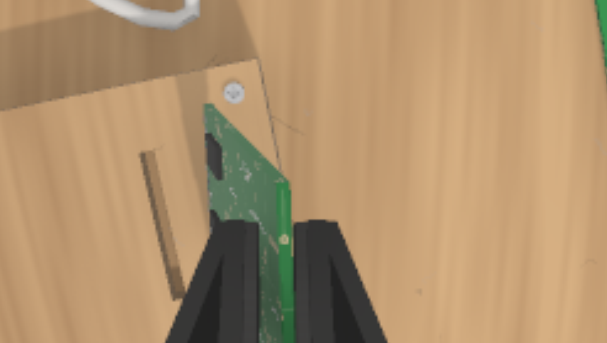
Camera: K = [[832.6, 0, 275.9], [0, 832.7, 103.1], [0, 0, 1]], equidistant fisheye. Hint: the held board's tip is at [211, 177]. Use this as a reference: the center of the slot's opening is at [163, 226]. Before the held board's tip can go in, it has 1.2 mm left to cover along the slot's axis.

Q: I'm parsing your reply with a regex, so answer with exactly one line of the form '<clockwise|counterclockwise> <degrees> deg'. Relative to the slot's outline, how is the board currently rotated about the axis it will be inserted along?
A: clockwise 9 deg

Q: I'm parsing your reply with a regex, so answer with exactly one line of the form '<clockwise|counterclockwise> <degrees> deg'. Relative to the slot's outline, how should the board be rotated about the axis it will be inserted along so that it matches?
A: counterclockwise 9 deg

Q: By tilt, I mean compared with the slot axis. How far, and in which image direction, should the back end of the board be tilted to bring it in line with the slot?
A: 12° to the left

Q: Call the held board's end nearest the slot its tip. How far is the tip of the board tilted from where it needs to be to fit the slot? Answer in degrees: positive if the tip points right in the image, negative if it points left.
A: -12°

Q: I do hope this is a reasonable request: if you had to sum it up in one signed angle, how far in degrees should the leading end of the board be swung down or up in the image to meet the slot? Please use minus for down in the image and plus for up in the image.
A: -3°

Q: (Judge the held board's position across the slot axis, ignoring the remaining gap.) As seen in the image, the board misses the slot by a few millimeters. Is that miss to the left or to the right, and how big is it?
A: To the right, 9.6 mm

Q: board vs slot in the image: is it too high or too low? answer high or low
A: high
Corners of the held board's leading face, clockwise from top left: [202, 103], [211, 102], [219, 249], [211, 250]
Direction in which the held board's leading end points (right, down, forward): [-0.20, -0.13, 0.97]
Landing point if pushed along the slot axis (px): [211, 176]
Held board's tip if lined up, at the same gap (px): [162, 228]
